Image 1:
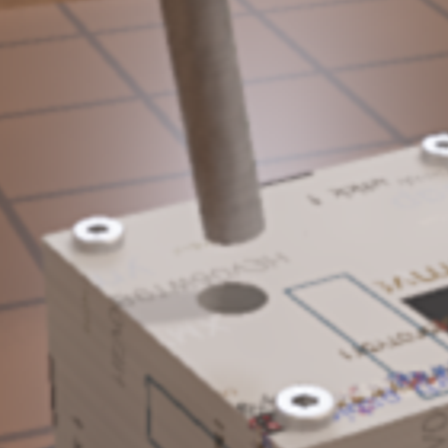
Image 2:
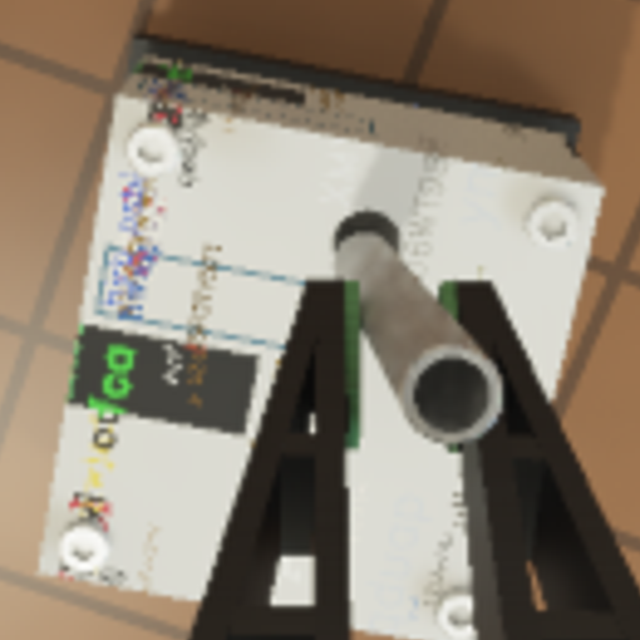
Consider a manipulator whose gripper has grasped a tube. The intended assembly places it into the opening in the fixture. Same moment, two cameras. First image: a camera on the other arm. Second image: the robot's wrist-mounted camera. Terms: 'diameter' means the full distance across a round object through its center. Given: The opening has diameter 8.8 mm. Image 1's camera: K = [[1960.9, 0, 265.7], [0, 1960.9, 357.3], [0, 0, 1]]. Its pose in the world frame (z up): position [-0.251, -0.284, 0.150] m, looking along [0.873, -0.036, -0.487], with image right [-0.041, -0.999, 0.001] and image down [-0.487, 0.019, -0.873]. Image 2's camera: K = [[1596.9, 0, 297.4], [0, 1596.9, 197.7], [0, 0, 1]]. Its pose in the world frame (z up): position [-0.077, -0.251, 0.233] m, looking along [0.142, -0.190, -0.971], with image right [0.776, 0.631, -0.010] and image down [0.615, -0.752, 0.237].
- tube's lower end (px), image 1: (234, 229)
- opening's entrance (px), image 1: (232, 298)
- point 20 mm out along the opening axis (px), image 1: (231, 146)
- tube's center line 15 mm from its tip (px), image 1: (214, 116)
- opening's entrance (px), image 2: (366, 244)
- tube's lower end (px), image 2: (364, 264)
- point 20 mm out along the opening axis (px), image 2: (372, 290)
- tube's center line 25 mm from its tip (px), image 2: (385, 295)
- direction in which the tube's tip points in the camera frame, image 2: [-0.05, -0.09, 0.99]
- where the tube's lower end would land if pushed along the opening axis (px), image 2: (362, 243)
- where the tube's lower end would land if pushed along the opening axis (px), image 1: (235, 300)
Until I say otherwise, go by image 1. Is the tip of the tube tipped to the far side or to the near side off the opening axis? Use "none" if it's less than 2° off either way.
far side
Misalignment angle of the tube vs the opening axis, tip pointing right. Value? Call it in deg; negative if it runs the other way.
8.6
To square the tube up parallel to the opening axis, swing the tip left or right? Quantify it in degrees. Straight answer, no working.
8.6° left
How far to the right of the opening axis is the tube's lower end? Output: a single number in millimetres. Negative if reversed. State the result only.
0
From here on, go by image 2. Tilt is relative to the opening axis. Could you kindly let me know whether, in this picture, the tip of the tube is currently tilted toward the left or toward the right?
The tip is tilted toward the left.
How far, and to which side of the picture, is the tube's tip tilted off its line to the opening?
4.2° to the left
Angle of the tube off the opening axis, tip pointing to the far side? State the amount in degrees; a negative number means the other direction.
8.1
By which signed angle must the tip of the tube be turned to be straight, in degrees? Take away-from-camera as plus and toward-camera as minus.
-8.1°
